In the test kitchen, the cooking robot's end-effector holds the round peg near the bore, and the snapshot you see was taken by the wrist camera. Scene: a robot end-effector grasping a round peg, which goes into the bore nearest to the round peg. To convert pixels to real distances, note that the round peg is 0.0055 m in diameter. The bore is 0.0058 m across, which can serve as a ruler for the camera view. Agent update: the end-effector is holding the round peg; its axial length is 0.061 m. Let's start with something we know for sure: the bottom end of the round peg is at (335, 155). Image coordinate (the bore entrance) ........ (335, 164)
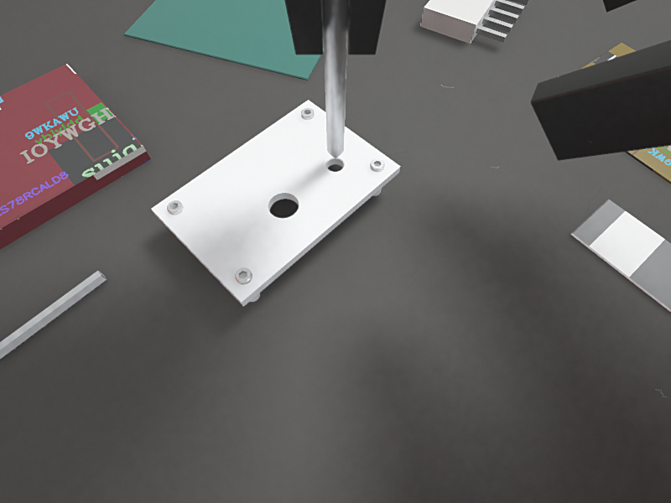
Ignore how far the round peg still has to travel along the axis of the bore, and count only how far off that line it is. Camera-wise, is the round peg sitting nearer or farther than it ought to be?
farther
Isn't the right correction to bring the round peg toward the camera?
Yes
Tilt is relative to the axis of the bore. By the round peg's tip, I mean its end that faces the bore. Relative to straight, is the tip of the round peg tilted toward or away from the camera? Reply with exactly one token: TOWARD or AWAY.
AWAY
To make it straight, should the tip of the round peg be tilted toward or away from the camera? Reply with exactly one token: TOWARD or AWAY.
TOWARD
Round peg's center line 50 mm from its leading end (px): (335, 17)
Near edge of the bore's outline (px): (335, 171)
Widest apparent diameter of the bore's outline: 17 px
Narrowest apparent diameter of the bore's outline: 13 px
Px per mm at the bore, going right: 3.0
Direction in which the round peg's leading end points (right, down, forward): [0.00, 0.37, 0.93]
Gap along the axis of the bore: 3 mm
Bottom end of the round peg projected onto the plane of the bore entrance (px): (335, 160)
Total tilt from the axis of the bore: 6°
